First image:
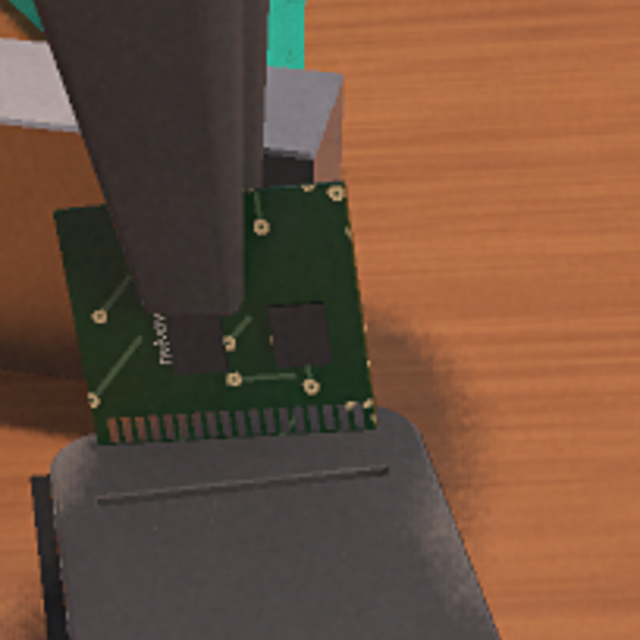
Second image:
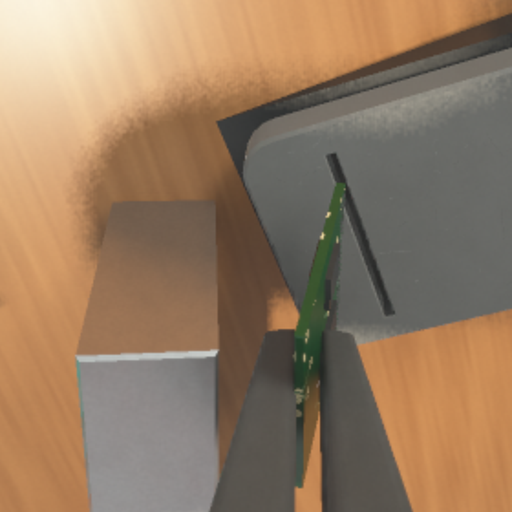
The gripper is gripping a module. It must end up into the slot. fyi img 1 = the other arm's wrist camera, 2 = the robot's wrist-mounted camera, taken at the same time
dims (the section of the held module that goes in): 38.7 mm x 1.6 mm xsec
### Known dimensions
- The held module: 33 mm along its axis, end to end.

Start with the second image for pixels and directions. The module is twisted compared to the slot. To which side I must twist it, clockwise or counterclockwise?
Counterclockwise
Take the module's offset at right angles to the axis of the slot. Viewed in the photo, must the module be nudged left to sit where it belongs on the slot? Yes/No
No
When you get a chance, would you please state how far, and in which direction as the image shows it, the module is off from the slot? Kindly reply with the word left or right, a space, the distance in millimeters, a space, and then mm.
left 4.9 mm
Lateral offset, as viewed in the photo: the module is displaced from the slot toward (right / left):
Left
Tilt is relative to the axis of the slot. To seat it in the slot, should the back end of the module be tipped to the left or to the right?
right
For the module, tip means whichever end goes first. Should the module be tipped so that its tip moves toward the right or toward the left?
Its tip should move toward the left.
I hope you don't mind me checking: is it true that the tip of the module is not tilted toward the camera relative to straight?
No
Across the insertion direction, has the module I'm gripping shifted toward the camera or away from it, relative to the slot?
It has shifted away from the camera.
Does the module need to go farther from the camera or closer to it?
Closer to the camera, by 1.4 mm.
